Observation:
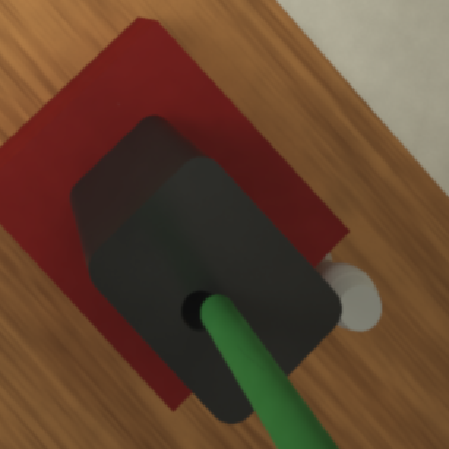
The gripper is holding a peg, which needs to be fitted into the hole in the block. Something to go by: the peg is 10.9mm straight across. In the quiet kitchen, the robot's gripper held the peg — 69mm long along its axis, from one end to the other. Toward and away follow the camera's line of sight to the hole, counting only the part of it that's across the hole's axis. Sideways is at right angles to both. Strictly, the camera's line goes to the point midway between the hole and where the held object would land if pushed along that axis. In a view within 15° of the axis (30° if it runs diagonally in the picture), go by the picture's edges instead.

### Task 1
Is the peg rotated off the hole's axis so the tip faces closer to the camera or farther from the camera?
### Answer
farther
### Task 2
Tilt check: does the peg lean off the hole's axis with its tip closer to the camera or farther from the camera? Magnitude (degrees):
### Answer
3.0 degrees farther
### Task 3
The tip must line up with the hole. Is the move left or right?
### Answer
left
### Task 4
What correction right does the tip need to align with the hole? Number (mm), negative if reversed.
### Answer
-4
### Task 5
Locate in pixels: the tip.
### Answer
(218, 313)
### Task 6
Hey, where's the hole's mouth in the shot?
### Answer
(201, 310)
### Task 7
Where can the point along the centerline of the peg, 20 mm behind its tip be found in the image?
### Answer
(251, 363)
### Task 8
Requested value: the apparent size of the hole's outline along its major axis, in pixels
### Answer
39
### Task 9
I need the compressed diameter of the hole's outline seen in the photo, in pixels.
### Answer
37
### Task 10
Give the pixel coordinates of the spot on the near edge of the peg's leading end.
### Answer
(208, 297)
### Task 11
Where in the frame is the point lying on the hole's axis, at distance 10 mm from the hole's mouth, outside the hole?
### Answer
(215, 335)
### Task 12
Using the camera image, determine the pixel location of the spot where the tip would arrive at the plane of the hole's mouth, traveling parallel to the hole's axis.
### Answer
(213, 306)
